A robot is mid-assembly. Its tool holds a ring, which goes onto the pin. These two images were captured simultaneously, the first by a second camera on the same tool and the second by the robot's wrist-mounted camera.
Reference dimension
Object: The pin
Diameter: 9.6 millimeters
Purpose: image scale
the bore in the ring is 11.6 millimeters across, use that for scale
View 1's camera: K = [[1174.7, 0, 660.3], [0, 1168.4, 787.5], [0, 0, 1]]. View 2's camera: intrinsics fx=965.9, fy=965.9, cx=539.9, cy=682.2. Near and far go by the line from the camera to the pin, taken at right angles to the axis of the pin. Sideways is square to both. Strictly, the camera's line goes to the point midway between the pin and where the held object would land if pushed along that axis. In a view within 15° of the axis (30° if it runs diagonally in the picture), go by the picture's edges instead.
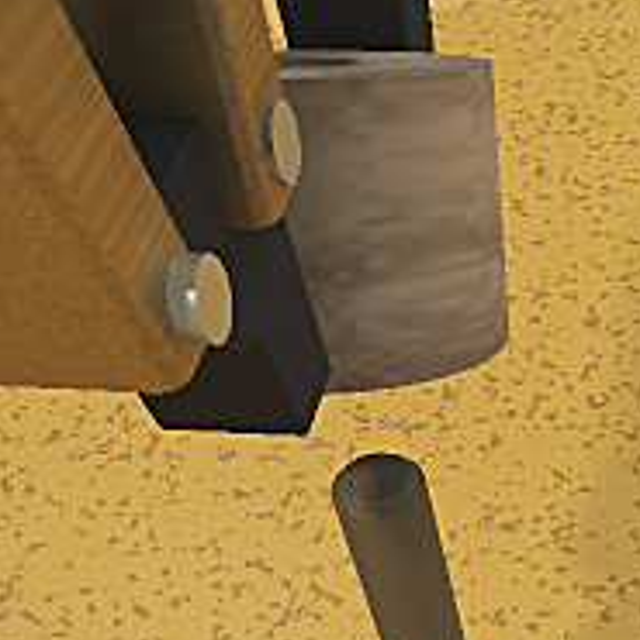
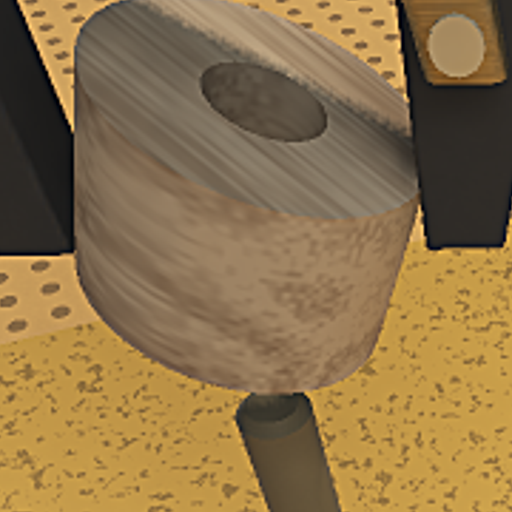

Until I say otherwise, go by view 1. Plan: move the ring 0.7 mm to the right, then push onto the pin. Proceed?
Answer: No. Tilt the ring's top 8.4° to the left and 21.2° nearer to the camera, pivoting on its lower end. Then make that move, and slide it straight on.
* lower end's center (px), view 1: [327, 342]
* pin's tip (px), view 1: [375, 476]
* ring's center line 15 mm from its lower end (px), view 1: [299, 151]
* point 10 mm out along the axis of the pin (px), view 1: [351, 394]
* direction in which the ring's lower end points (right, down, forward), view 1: [-0.01, 0.82, 0.58]
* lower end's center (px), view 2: [236, 288]
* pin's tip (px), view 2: [270, 403]
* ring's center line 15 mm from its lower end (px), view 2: [255, 162]
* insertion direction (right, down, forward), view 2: [0.01, 0.53, 0.85]
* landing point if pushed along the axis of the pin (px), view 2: [272, 399]
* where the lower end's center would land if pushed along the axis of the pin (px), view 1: [367, 475]
